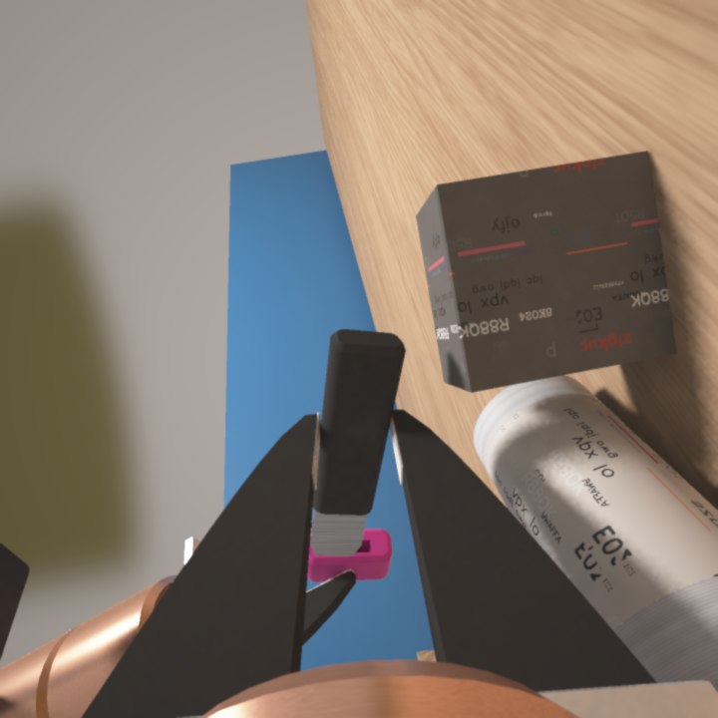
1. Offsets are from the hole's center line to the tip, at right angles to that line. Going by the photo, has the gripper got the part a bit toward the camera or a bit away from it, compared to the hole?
A bit toward the camera, 12 mm.
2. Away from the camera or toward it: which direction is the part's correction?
Away from the camera.
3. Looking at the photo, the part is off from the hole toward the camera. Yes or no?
Yes
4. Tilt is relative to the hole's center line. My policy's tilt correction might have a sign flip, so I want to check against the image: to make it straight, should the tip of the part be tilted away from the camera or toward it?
The tip should be tilted away from the camera.
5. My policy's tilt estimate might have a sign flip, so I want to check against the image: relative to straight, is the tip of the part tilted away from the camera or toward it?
The tip is tilted toward the camera.
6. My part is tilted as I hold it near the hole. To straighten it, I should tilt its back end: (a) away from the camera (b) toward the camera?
b
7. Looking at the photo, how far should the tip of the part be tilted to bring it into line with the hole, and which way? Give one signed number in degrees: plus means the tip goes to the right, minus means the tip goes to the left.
6°
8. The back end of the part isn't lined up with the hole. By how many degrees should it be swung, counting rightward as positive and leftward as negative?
-6°
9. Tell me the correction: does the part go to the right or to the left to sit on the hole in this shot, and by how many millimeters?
To the right, 5 millimeters
